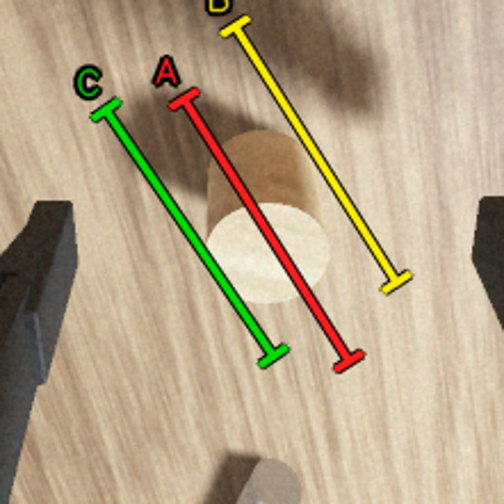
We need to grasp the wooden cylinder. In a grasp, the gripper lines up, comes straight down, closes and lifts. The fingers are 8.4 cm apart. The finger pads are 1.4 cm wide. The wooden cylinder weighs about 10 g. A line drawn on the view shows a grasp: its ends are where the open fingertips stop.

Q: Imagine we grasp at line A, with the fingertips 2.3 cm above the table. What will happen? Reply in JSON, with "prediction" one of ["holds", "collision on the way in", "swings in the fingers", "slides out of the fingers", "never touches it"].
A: {"prediction": "holds"}
